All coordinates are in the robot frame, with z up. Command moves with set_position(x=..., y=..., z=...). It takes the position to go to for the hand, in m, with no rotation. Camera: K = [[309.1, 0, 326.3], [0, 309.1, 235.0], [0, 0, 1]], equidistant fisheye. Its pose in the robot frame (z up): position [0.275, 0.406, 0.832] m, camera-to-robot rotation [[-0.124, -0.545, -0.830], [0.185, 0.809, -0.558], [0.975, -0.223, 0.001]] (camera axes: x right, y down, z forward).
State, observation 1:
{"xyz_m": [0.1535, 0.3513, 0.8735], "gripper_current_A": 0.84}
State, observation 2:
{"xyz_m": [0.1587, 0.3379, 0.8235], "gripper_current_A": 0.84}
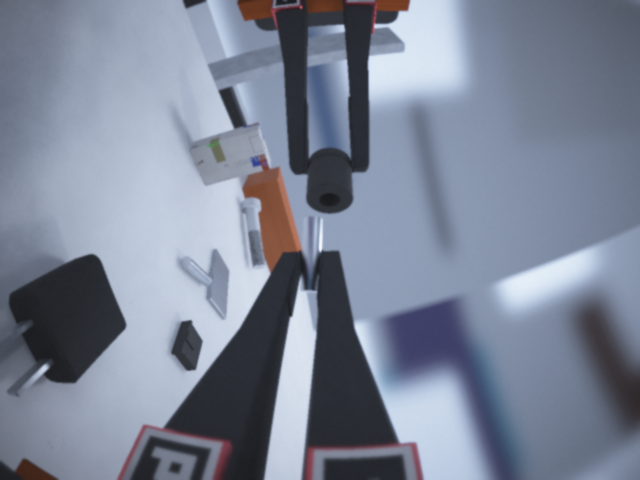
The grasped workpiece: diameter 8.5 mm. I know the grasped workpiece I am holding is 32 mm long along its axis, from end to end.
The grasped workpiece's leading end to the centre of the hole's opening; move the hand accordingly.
set_position(x=0.1686, y=0.3373, z=0.8324)
